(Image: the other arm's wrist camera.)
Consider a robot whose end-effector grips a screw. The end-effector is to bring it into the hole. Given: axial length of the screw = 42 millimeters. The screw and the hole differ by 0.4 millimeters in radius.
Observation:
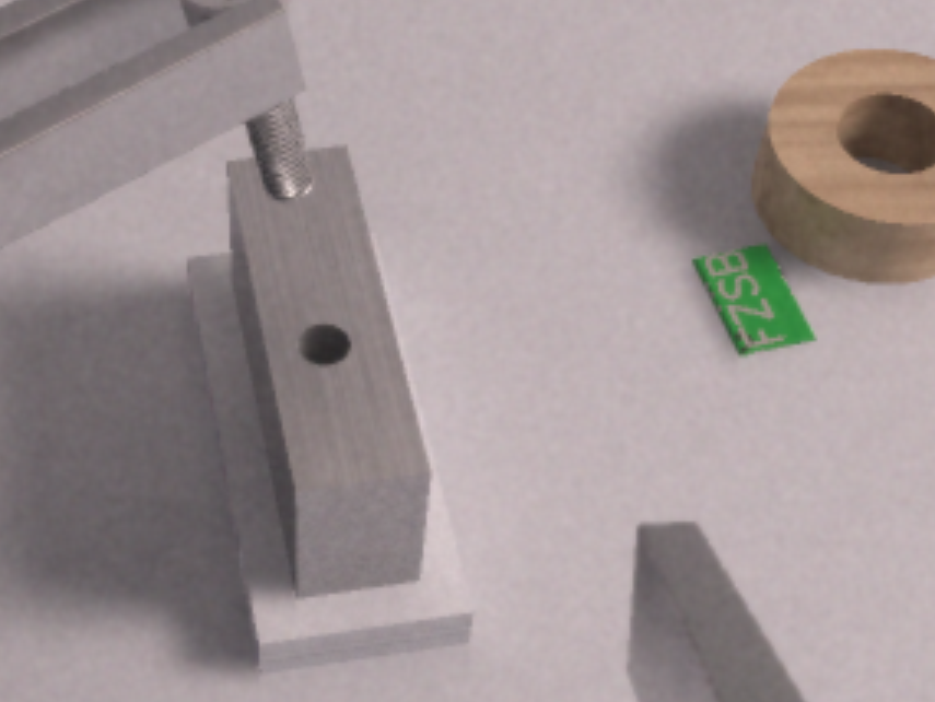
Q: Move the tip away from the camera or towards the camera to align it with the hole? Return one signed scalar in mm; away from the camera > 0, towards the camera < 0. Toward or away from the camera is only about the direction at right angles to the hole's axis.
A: -11
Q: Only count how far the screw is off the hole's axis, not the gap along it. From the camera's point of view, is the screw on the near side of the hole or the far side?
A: The far side.
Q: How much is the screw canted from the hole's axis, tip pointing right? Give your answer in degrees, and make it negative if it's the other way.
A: 11
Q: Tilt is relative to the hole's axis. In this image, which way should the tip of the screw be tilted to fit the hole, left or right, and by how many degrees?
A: Left, 11 degrees
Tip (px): (289,184)
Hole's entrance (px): (324,344)
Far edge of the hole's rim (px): (324,323)
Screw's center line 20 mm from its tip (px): (262,89)
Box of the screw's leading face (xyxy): [265, 165, 313, 202]
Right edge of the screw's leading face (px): (313,180)
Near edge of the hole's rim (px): (324,365)
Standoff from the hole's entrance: 25 mm
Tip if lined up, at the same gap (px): (326,239)
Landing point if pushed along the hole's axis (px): (290,291)
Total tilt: 11°
